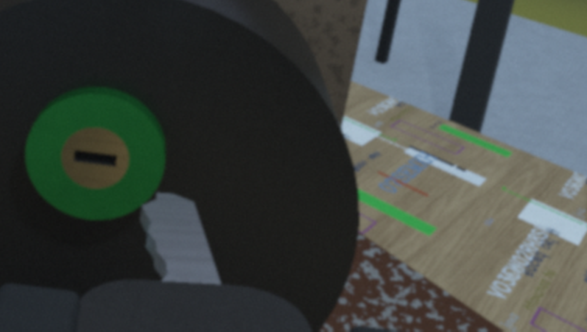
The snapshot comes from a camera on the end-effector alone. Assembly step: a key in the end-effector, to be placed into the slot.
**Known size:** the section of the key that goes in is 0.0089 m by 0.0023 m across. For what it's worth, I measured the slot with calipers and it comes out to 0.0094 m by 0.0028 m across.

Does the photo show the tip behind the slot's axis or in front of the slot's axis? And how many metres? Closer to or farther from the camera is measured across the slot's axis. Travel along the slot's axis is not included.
0.0182 m in front

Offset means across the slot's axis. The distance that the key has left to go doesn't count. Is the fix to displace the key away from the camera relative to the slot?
Yes

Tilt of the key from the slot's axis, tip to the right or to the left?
Left

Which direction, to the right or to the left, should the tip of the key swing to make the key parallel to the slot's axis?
Right

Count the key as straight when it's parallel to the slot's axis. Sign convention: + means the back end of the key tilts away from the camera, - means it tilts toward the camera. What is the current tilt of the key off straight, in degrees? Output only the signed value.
-13

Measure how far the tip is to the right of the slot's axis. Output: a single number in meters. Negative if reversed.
+0.0142
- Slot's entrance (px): x=95, y=158
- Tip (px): x=164, y=200
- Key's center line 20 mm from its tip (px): x=175, y=253
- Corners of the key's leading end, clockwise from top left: x=156, y=192, x=173, y=193, x=171, y=207, x=155, y=206
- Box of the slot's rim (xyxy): [73, 149, 117, 166]
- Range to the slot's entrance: 17.3 cm

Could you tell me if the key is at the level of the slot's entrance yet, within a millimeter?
No
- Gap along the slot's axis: 0.0401 m
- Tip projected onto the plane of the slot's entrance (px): x=175, y=95
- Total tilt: 14 degrees
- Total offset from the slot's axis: 0.0231 m
